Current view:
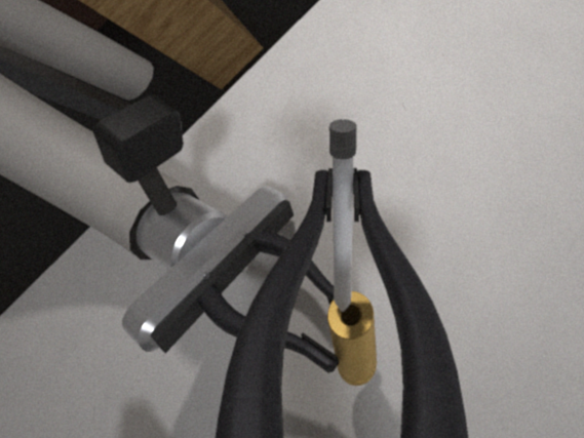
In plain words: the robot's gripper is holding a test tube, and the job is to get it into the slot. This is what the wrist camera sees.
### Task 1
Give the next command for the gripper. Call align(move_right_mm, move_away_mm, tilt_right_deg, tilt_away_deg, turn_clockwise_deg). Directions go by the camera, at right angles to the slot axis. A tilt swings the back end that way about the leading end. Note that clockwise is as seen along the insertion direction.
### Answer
align(3.6, -2.4, -6, -8, 0)
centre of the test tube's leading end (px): (342, 309)
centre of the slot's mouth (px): (350, 313)
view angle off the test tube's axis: 35°
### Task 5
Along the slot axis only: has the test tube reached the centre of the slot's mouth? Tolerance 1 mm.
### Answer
yes
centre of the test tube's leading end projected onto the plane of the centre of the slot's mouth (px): (342, 310)
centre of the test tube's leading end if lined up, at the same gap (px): (350, 313)
